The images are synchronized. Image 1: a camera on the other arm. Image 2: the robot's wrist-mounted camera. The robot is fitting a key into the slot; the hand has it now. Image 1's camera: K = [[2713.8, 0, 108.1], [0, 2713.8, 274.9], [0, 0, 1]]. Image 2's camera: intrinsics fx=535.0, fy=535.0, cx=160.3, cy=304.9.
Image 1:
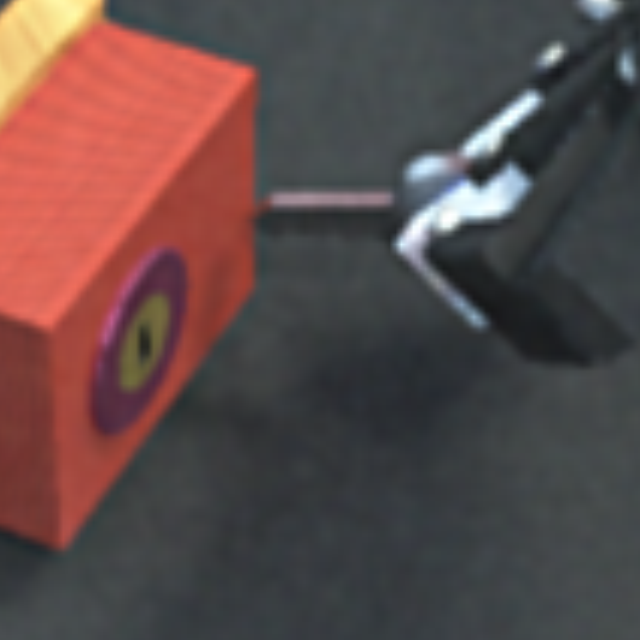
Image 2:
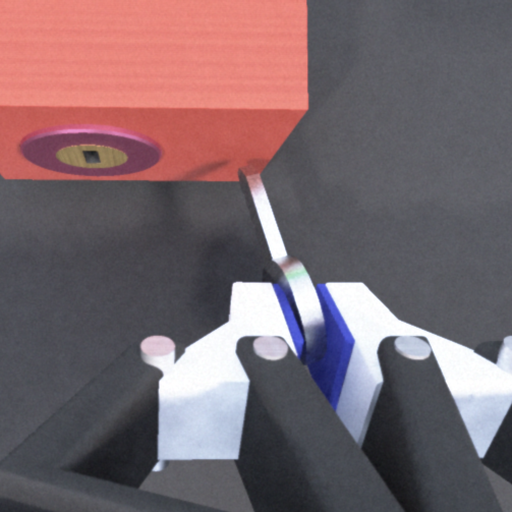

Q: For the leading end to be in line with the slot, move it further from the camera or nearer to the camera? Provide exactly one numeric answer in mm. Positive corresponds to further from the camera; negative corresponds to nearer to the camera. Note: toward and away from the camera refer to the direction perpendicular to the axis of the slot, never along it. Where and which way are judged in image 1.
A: -19.8
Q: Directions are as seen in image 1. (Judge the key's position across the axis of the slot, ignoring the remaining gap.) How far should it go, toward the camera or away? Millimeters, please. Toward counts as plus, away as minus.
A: +19.8 mm
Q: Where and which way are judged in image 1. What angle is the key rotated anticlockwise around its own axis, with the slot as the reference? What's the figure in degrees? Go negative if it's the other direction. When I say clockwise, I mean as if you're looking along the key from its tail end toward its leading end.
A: 0.0
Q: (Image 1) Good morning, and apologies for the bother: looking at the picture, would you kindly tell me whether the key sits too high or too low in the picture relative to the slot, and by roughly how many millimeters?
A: Too high, by 19.7 mm
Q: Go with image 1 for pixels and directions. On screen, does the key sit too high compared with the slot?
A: Yes
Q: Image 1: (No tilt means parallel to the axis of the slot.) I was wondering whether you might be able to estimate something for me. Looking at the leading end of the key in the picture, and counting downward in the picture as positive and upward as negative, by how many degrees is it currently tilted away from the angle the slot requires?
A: +17.4°
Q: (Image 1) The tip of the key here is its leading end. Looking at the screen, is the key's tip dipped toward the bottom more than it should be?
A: Yes
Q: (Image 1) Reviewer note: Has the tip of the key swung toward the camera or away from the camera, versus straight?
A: The tip has swung 4.1° toward the camera.
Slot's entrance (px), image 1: x=144, y=342
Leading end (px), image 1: x=254, y=219
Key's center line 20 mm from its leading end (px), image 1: x=403, y=220
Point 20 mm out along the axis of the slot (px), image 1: x=287, y=393
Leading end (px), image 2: x=244, y=168
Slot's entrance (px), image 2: x=92, y=157
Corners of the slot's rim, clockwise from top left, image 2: x=82, y=150, x=97, y=150, x=101, y=163, x=86, y=163
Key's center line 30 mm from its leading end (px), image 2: x=295, y=323
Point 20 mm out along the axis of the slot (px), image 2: x=91, y=266
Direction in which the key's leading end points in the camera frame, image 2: [-0.27, -0.94, 0.19]
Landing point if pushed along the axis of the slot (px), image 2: x=244, y=159
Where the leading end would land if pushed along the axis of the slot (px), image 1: x=243, y=215
